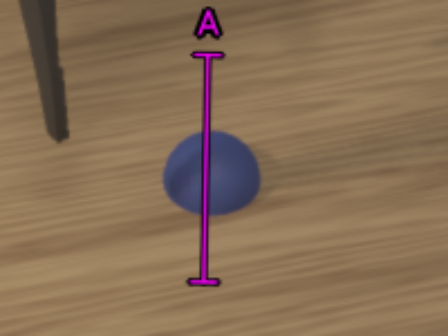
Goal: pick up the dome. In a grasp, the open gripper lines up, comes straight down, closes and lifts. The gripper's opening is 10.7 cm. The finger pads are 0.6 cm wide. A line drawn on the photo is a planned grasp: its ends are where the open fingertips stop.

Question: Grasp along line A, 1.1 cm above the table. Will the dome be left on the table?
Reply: Yes
